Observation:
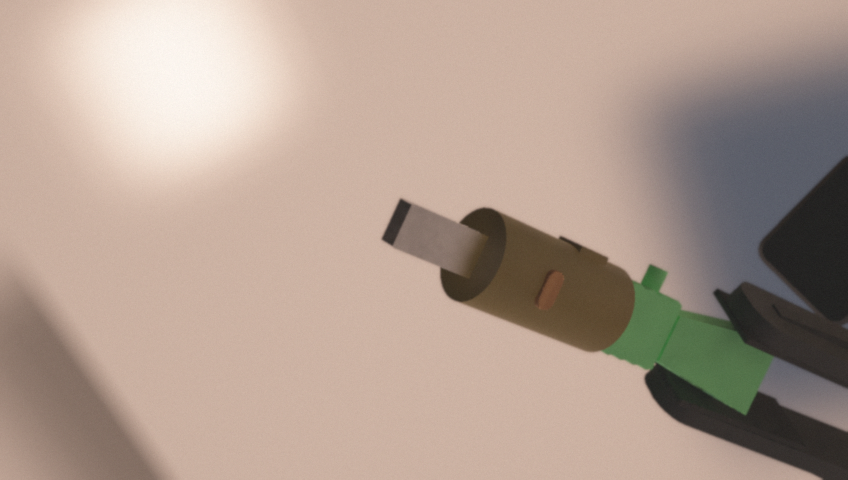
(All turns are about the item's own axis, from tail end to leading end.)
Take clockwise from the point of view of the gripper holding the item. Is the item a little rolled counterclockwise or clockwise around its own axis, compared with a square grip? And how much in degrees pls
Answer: Clockwise, 26°
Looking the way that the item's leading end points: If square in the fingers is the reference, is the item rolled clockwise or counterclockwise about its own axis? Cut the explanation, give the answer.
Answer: Clockwise
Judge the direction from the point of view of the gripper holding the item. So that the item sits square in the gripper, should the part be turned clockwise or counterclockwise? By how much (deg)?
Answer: Counterclockwise, 26°
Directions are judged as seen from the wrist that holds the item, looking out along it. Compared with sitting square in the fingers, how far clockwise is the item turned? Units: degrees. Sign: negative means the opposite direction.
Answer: 26
